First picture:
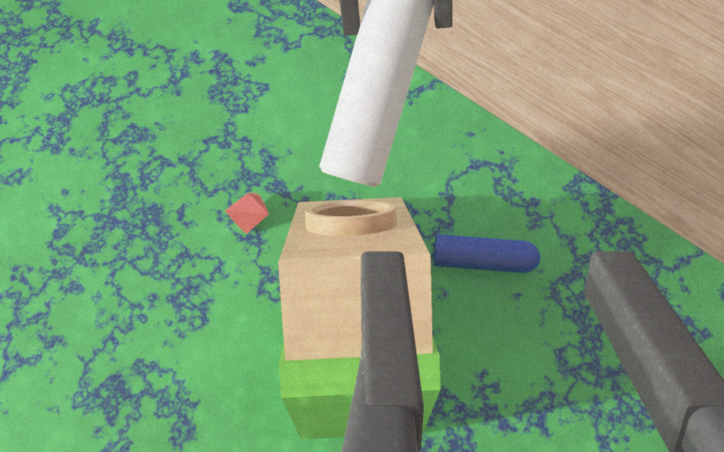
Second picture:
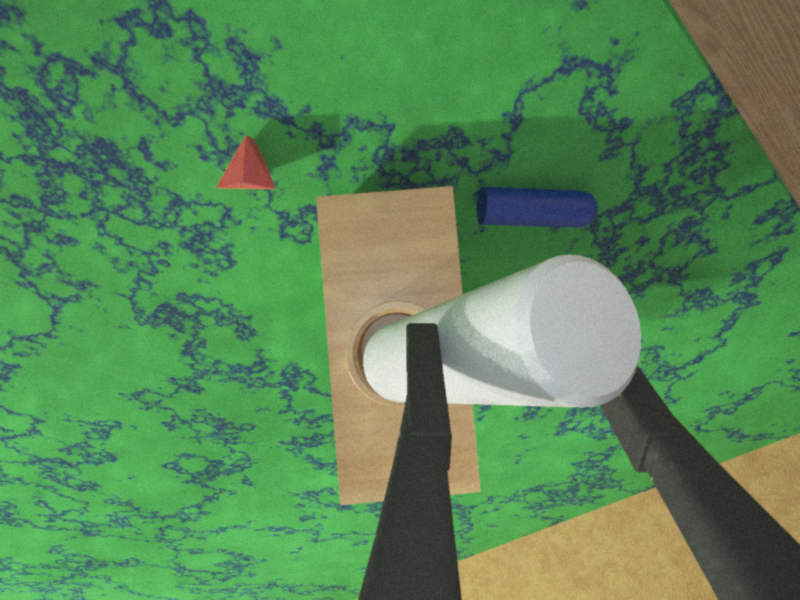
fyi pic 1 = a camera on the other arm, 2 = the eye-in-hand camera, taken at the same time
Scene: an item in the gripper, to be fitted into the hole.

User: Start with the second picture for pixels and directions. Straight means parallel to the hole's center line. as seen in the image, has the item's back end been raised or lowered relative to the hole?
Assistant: it's been raised.
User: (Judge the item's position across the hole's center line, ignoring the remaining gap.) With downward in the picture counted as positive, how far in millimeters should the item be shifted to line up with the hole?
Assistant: -2.6 mm
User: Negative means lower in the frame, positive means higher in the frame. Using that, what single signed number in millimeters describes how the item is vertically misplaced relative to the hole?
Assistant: -2.6 mm
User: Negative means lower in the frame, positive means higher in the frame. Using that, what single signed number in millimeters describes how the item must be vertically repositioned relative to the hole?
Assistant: +2.6 mm
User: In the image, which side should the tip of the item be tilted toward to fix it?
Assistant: Right
